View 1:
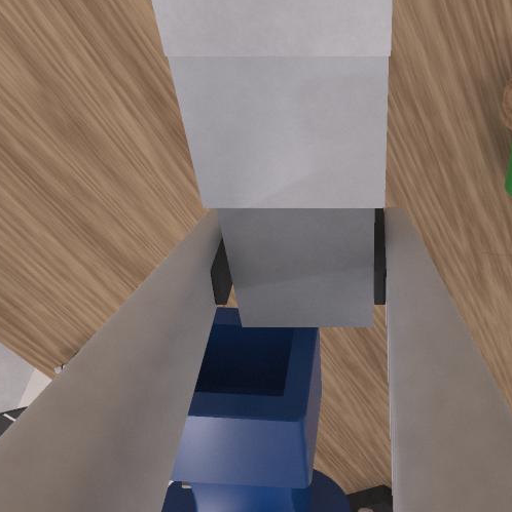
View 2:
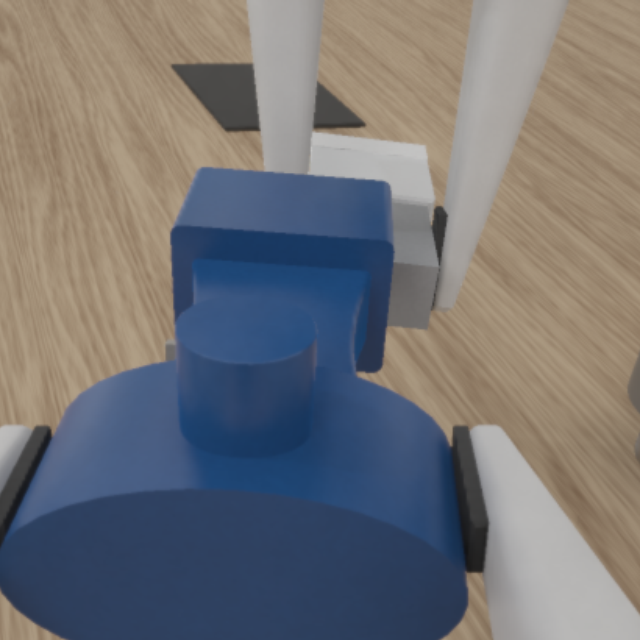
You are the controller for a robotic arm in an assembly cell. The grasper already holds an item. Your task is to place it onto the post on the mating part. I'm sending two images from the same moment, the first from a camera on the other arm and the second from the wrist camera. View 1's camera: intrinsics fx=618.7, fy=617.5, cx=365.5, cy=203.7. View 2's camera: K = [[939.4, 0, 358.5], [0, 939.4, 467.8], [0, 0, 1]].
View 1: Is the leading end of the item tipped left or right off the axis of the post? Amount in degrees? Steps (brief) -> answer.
Leading end at (220, 357)
50 mm back along its center line: (250, 488)
If it were straight, that would be at (255, 488)
The difference has a component of 5.4 px left
At about 4.7 px/mm, that's 5.4 / 4.7 = 1.1 mm
Its back end leans asin(1.1 / 50) = 1° that way, so its leading end points right
So: 1 degree right
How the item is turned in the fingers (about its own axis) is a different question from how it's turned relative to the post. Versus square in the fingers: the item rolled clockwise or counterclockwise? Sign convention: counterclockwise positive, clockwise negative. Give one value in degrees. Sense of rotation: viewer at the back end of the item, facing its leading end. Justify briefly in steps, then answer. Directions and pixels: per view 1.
Across its leading end, its midline runs from (127, 351) to (313, 362)
Square in the fingers, that would run from (129, 346) to (312, 367)
So it's rolled about 4° clockwise
So: -4
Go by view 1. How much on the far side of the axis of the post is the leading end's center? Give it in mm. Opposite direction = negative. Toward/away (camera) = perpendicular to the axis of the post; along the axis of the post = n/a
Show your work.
View 1: leading end at (220, 357), post at (310, 298)
View 2: leading end at (292, 236), post at (371, 292)
Let g be the gap along the axis, d the offset away from view 1's camera, and s the offset to the right in view 1
s ≈ -16.5 mm
In view 1 it looks 7.9 mm out along the axis: 0.64 g - 0.76 d - 0.09 s = 7.9
In view 2 it looks -9.8 mm out along the axis: 0.44 g + 0.81 d + 0.38 s = -9.8
Solving: g = 2.9 mm, d = -6.0 mm
So: -6.0
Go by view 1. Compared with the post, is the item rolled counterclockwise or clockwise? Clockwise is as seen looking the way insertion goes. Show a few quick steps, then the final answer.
Across its leading end, its midline runs from (127, 351) to (313, 362)
Matched to the post, that would run from (126, 355) to (313, 358)
So it's rolled about 3° counterclockwise
So: Counterclockwise
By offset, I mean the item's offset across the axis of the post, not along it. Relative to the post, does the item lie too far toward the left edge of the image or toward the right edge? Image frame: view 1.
It lies too far toward the left edge.
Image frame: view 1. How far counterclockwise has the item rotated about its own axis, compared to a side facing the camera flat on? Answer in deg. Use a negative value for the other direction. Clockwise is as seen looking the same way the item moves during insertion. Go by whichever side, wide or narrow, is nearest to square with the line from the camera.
23
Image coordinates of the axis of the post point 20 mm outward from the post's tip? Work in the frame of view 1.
(316, 364)
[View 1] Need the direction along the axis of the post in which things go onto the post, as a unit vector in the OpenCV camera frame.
[0.00, -0.75, -0.67]
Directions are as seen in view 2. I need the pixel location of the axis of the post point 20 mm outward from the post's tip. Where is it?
(374, 350)
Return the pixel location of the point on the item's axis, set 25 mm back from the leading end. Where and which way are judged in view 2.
(280, 307)
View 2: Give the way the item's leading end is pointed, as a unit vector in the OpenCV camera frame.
[0.01, -0.60, 0.80]
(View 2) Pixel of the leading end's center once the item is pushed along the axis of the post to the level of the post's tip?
(292, 229)
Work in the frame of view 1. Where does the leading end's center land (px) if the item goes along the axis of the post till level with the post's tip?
(217, 346)
